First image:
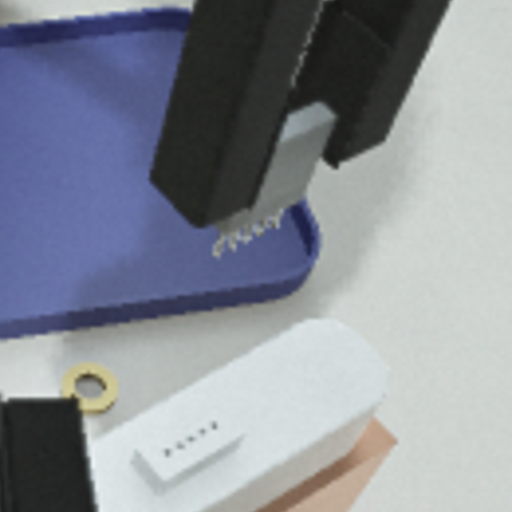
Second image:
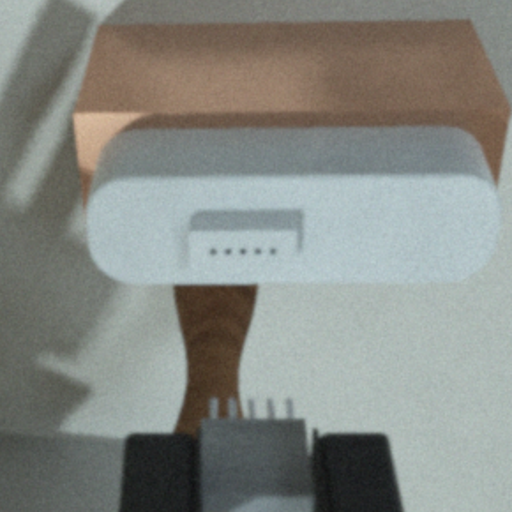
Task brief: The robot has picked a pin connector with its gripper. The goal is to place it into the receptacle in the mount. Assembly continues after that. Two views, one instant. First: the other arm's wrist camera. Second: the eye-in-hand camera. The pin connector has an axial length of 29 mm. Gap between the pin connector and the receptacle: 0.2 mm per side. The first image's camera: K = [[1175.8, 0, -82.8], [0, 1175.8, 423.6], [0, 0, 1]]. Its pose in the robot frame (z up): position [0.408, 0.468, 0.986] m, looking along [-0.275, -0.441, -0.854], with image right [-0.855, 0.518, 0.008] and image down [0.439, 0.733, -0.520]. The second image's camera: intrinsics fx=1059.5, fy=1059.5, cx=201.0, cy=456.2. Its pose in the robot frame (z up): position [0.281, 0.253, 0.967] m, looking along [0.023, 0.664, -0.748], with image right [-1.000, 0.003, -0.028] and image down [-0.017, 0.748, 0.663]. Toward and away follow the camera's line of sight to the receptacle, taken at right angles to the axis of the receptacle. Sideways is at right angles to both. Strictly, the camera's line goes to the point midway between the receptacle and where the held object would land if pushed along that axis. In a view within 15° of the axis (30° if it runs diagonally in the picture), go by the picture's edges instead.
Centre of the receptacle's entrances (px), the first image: (191, 438)
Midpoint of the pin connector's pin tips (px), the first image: (244, 240)
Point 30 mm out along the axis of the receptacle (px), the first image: (220, 366)
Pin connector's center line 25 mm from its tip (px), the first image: (281, 142)
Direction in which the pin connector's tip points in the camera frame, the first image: [-0.02, 0.55, 0.84]
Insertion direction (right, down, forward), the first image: [-0.01, 0.52, 0.85]
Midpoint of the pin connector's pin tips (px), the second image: (251, 400)
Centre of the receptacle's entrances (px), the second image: (243, 252)
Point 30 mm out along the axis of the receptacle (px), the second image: (243, 325)
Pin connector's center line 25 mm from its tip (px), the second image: (256, 491)
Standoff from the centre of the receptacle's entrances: 64 mm
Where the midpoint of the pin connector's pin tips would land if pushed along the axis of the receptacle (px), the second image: (249, 227)
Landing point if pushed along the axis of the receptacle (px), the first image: (178, 416)
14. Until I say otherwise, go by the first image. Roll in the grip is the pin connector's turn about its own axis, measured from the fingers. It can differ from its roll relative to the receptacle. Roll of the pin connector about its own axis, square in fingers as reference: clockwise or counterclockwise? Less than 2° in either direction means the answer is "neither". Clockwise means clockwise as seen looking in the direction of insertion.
neither
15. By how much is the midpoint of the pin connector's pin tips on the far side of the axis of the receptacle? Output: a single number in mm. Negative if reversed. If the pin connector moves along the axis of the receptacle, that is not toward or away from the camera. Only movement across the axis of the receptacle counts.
5
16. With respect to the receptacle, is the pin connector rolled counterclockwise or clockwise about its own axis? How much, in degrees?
Clockwise, 1°
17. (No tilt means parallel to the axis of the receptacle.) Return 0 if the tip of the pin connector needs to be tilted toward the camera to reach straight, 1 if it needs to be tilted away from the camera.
1
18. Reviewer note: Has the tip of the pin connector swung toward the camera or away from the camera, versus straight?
The tip has swung 2° toward the camera.
